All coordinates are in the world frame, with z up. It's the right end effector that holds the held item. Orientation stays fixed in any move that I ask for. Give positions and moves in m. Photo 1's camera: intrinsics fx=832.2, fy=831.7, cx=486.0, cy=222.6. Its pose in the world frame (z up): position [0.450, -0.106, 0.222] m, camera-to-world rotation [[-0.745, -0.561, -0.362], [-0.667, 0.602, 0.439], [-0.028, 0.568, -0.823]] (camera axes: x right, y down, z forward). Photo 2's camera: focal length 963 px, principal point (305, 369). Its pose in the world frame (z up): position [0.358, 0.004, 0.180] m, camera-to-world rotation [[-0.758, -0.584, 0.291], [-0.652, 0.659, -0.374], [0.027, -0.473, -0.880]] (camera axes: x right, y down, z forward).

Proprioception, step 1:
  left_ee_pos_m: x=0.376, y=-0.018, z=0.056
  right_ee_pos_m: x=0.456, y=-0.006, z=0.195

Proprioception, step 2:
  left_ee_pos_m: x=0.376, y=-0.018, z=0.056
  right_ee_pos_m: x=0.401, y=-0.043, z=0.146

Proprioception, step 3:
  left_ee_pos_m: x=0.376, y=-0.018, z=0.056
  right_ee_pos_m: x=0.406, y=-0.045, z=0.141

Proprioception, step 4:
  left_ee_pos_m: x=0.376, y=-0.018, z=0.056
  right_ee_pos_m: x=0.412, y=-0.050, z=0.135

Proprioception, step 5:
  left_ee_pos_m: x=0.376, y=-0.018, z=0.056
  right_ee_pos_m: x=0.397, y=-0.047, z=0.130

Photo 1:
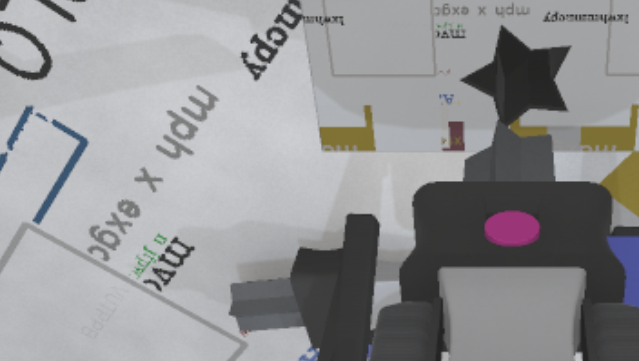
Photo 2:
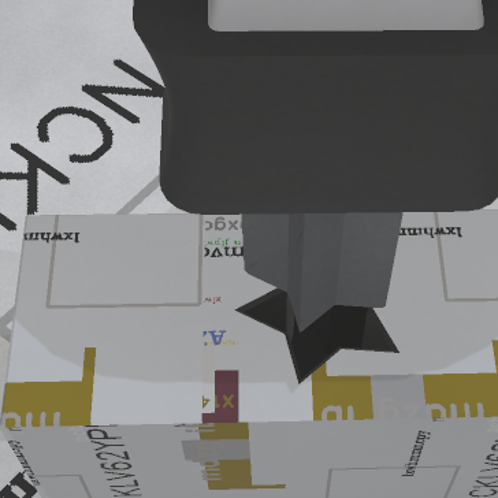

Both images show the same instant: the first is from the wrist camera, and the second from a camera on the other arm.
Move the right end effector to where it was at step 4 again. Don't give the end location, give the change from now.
x=0.015, y=-0.003, z=0.005

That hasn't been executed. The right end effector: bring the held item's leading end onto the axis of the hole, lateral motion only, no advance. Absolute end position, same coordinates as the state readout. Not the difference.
x=0.401, y=-0.053, z=0.130

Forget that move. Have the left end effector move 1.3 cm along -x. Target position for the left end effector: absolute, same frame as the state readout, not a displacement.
x=0.363, y=-0.018, z=0.056
